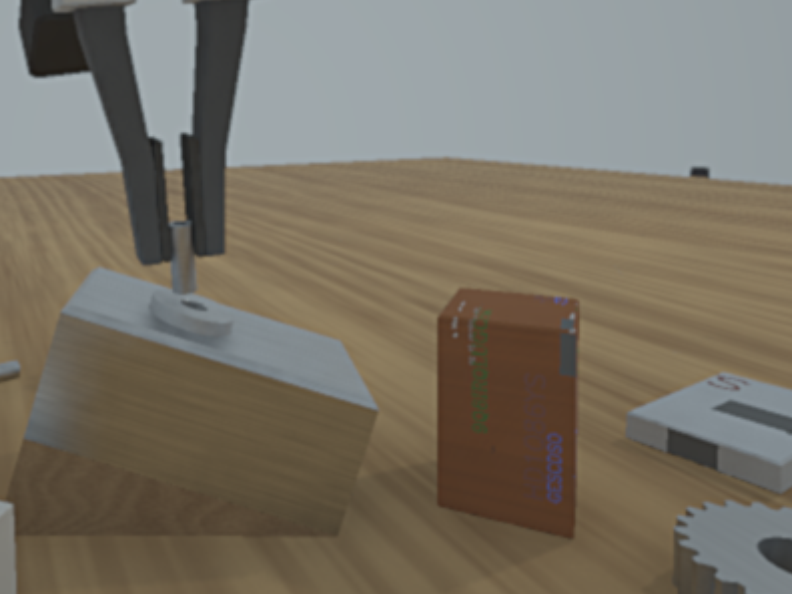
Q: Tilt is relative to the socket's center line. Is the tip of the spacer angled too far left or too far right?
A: Too far right
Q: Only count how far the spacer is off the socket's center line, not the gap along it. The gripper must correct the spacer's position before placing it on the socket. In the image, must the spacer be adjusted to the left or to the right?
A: To the right
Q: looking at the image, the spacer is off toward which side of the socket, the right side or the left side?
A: the left side
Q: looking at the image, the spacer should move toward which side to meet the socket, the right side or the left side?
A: the right side
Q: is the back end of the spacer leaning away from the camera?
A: no
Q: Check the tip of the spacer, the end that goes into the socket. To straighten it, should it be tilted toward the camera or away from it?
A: Toward the camera
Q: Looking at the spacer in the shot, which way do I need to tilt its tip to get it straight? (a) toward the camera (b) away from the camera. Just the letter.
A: a
